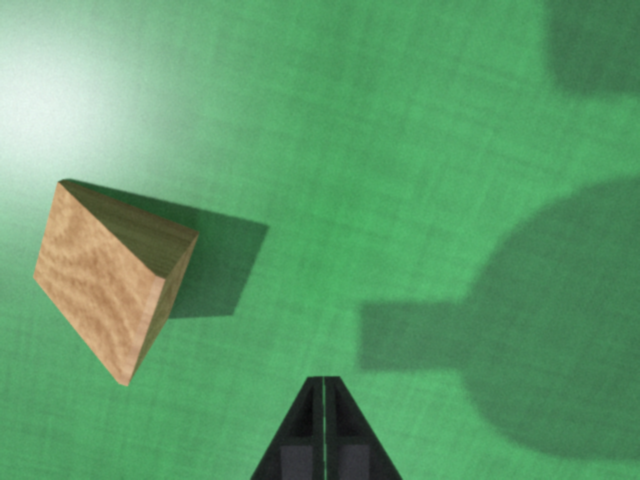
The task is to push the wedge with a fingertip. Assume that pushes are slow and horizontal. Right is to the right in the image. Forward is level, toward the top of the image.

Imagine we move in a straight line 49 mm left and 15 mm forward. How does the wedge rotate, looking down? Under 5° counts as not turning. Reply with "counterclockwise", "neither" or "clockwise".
clockwise

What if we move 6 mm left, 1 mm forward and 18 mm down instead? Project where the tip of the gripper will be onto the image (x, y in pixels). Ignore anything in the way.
(302, 355)

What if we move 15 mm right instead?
(385, 400)
